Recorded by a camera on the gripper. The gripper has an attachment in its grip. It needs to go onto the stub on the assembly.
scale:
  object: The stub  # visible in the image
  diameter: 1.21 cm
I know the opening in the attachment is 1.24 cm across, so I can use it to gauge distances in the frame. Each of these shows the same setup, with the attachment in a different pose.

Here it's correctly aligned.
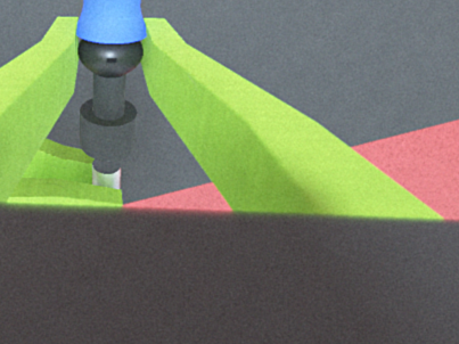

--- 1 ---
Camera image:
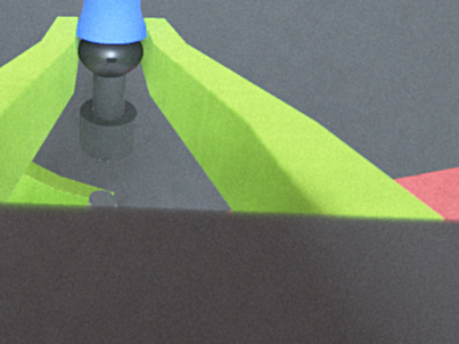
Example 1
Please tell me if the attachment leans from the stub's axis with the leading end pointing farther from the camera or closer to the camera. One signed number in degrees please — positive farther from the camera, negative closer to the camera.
3

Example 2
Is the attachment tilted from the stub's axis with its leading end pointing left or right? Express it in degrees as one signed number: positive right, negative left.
5

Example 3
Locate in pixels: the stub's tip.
(102, 199)

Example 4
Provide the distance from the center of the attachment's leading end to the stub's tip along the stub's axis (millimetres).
26.0 mm
